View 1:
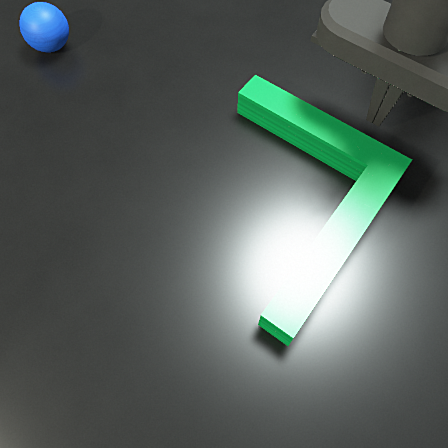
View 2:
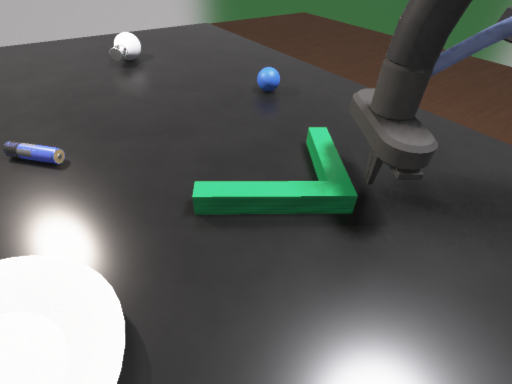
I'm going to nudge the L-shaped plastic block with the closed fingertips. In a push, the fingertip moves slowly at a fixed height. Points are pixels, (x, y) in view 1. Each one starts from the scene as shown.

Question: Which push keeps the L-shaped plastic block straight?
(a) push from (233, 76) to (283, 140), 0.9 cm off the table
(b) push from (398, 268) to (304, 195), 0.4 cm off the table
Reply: (a)
